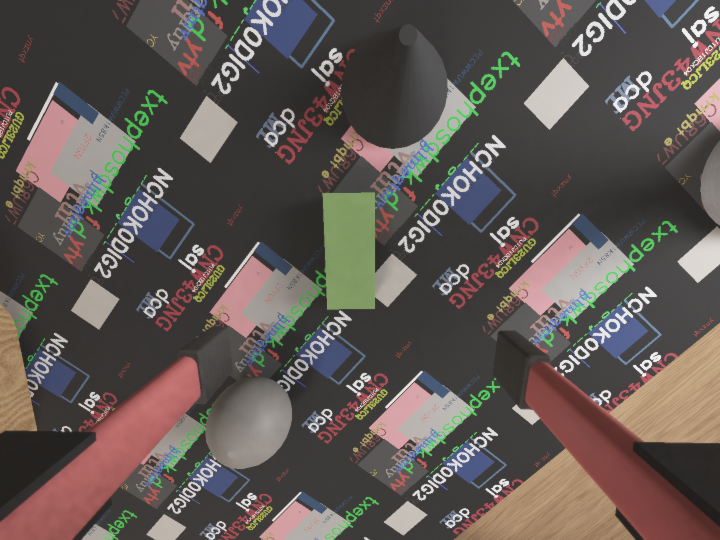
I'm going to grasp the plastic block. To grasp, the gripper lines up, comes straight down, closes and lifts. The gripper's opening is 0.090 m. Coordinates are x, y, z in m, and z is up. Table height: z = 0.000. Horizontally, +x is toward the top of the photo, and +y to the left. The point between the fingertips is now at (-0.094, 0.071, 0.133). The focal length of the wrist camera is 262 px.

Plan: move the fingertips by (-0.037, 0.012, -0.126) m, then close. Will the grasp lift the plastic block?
No
